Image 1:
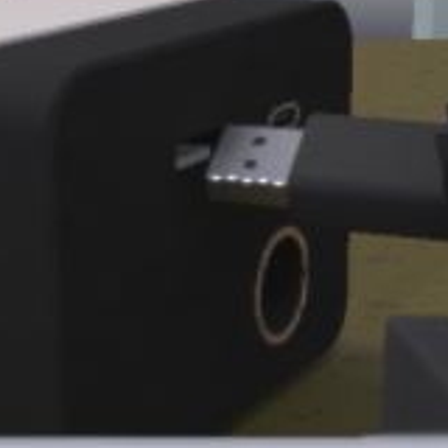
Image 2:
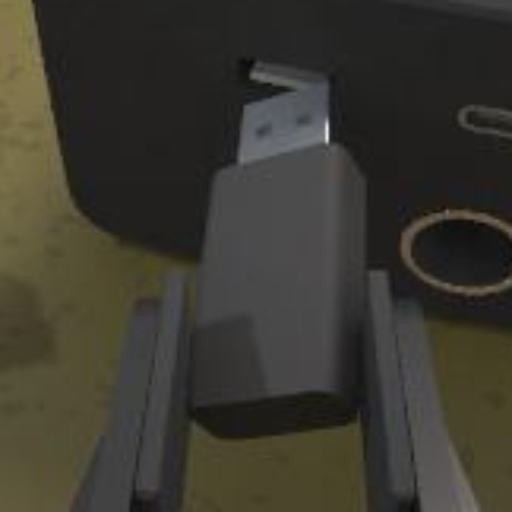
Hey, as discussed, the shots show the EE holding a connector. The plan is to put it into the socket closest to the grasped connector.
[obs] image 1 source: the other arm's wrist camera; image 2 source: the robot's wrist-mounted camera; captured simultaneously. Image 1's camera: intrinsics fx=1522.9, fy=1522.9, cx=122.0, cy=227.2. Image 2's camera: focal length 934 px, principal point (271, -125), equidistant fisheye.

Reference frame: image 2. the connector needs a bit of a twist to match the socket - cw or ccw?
cw

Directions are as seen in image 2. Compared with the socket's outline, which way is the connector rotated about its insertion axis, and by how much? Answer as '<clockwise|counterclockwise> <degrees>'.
counterclockwise 26

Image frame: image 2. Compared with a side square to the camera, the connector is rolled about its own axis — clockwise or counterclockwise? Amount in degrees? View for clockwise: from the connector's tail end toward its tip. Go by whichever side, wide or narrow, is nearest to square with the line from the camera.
counterclockwise, 27 deg

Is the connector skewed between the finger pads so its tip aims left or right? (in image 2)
right

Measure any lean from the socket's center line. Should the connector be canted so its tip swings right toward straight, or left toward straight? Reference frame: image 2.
Right

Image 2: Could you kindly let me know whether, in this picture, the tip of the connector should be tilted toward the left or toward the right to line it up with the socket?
The tip should be tilted toward the right.

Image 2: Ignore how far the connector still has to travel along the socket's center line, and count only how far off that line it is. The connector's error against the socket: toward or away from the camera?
Away

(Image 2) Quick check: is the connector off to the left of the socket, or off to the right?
It's off to the right.

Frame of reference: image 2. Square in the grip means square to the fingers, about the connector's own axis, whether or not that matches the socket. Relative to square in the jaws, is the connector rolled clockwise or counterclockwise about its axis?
counterclockwise

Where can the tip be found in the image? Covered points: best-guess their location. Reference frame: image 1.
(217, 161)

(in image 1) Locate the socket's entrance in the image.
(198, 152)

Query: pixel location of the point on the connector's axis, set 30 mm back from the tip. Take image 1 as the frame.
(430, 180)

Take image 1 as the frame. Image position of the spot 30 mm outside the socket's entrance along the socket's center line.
(398, 174)

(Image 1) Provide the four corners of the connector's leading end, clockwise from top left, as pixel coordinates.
(226, 123), (229, 148), (207, 201), (204, 176)

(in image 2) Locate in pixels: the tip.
(293, 103)

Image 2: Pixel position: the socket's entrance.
(286, 81)

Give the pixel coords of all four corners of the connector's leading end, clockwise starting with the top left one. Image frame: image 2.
(243, 104), (330, 78), (344, 102), (258, 126)

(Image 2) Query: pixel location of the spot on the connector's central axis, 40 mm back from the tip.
(273, 391)

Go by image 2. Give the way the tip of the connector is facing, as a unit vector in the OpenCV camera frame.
[0.06, -0.53, 0.84]

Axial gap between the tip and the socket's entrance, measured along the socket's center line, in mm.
2.1 mm

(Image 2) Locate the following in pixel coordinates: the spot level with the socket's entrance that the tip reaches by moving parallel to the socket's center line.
(297, 92)

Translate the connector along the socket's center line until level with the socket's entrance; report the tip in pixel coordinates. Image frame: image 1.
(204, 160)
